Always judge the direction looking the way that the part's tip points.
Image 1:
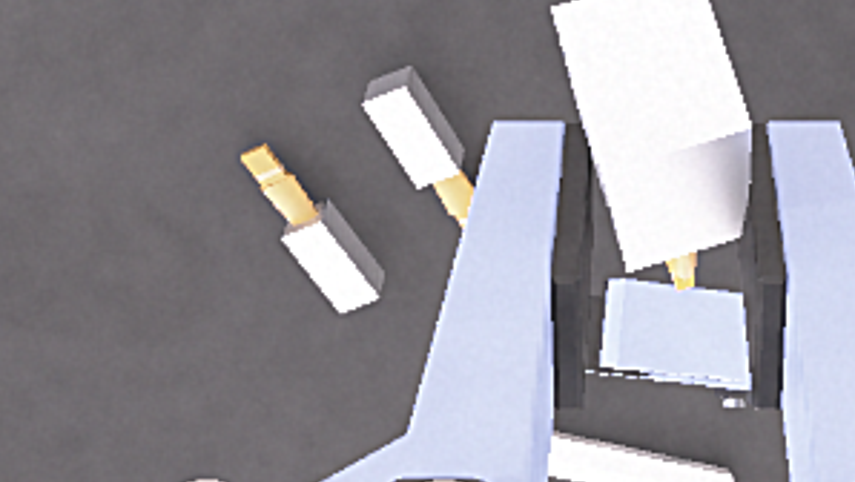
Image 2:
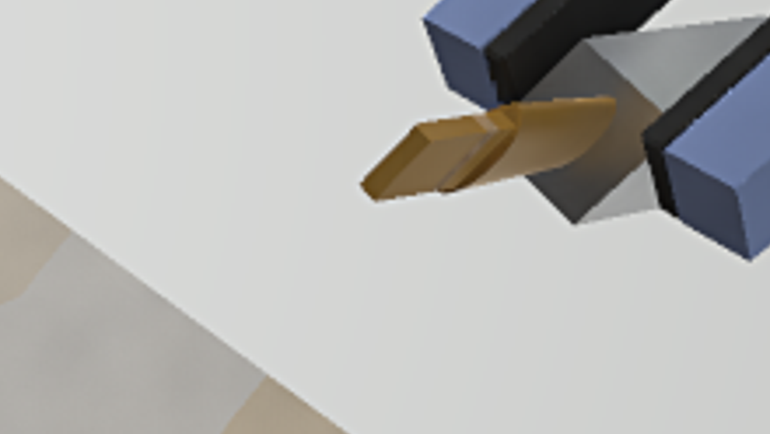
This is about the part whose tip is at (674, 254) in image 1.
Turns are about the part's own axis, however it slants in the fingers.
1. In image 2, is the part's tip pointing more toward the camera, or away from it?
Toward

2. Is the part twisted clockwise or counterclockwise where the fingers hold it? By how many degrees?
Counterclockwise, 17°
